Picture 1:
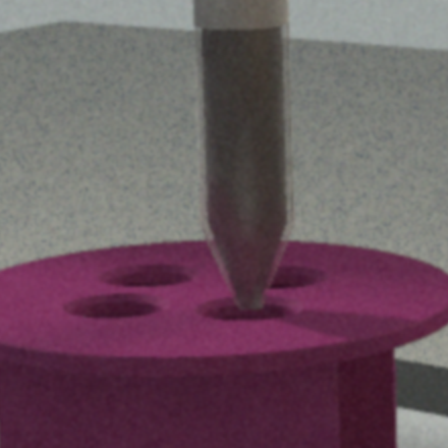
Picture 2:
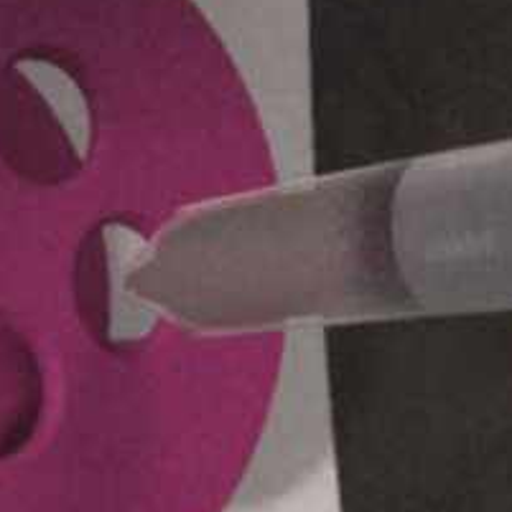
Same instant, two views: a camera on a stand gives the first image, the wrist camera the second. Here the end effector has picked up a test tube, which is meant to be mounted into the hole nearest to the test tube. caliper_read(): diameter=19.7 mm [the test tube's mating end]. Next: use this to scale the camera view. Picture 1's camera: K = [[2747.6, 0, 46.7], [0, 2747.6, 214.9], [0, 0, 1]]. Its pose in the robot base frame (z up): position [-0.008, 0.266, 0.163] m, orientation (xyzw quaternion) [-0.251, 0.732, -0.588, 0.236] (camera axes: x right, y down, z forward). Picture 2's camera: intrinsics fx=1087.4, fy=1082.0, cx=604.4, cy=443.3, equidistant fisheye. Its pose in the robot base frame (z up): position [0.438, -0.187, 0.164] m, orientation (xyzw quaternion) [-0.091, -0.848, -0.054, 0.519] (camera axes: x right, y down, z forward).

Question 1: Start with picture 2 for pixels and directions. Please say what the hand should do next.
It's lined up and straight, so guide it straight in.
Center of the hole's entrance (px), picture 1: (249, 308)
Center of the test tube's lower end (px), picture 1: (249, 307)
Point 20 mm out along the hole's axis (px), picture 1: (245, 215)
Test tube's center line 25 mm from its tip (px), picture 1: (246, 191)
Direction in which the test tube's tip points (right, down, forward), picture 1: [0.04, 0.98, 0.20]
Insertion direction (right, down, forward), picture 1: [0.05, 0.98, 0.20]
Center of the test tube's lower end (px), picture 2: (130, 283)
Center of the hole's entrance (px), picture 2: (129, 284)
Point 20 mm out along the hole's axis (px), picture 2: (213, 270)
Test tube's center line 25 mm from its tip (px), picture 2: (238, 264)
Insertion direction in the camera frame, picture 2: [-0.89, 0.00, 0.46]
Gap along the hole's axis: 0 mm
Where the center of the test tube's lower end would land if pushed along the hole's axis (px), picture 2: (130, 283)
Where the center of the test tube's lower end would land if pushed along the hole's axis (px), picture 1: (249, 307)
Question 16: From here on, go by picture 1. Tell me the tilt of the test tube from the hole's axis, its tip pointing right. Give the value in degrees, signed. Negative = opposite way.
0
